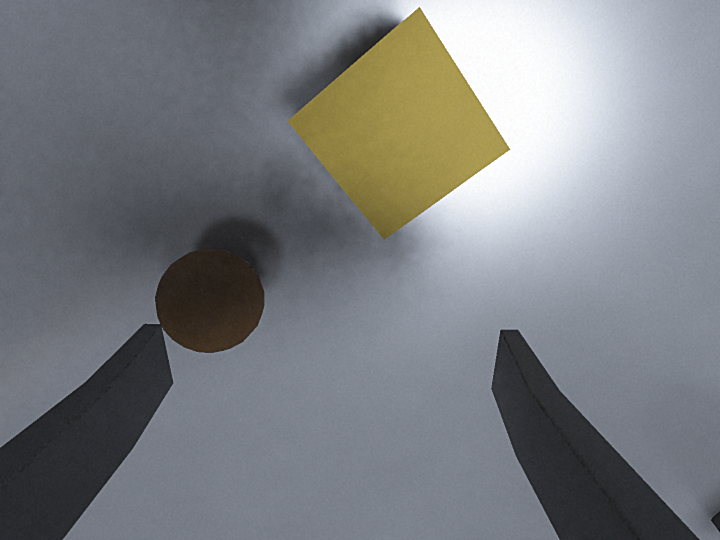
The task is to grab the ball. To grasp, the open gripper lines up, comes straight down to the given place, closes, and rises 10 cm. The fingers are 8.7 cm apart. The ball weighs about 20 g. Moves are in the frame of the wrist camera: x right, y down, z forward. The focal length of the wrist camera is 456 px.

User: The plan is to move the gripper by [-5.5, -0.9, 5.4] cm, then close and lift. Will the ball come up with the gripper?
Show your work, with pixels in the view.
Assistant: Open fingertips: [84, 306] and [309, 309]
Their height above the table: 2.4 cm
Way in: clear.
The fingers overlap it by 1.6 cm from their tips.
Width at the pads: 3.9 cm
Once gripped, the pads press on it about 10° from head-on.
Weight: about 20 g
Center of mass: [211, 300], 0.1 cm horizontally from the middle of where it's gripped
The pads can hold that.
Answer: Yes
